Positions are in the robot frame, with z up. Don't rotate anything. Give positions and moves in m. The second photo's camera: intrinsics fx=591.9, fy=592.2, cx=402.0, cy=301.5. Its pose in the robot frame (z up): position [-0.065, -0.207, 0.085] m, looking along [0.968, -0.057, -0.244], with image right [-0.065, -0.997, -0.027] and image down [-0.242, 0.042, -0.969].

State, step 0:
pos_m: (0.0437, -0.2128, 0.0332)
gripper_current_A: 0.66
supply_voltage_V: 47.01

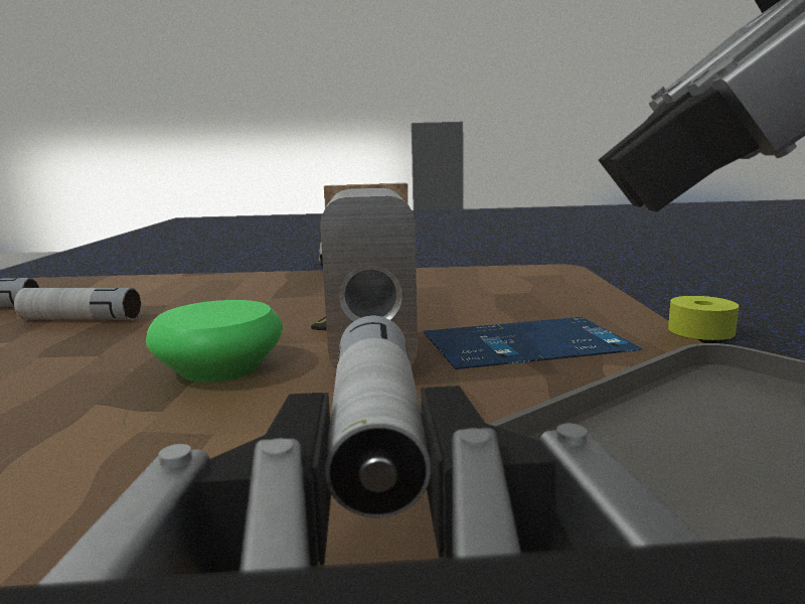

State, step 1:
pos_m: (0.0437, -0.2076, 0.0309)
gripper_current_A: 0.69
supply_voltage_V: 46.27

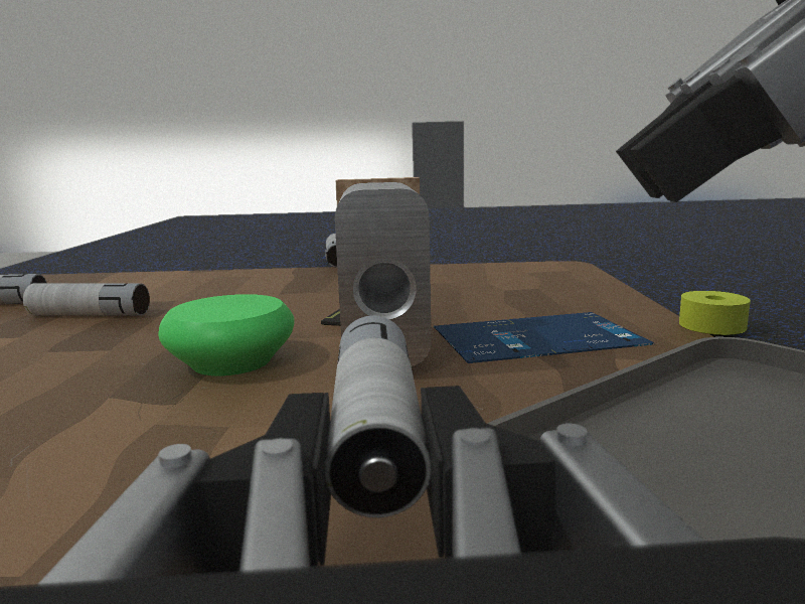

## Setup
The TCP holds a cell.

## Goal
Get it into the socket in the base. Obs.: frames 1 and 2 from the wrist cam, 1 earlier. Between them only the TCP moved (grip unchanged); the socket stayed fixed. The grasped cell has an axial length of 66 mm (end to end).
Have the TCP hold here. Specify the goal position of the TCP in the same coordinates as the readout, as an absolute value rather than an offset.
(0.0437, -0.2076, 0.0309)
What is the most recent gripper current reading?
0.69 A
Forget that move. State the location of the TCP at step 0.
(0.0437, -0.2128, 0.0332)
